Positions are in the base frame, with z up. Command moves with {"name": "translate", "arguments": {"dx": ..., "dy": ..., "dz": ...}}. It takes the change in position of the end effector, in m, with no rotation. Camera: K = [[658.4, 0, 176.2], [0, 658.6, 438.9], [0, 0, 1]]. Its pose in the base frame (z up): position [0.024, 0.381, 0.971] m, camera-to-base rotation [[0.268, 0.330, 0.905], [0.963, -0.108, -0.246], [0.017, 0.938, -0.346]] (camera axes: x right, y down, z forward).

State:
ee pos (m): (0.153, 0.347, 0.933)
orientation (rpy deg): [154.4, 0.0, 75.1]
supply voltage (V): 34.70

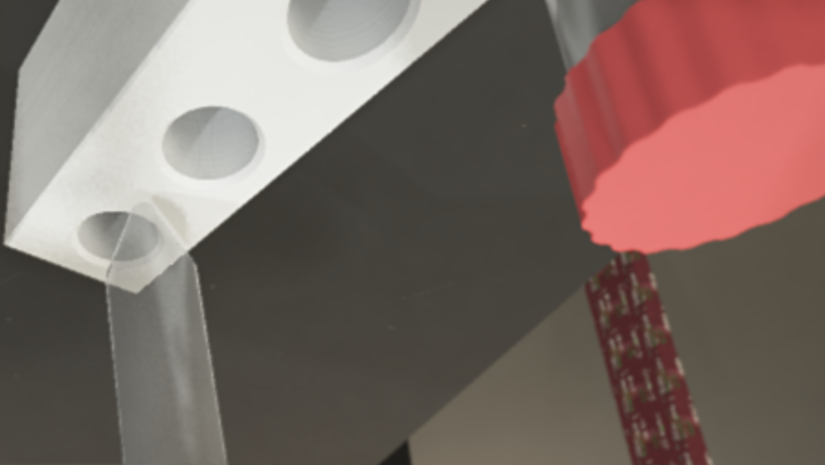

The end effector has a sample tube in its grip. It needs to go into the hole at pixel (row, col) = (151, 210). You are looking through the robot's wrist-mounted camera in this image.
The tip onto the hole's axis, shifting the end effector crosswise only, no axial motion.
{"name": "translate", "arguments": {"dx": -0.007, "dy": 0.019, "dz": 0.000}}
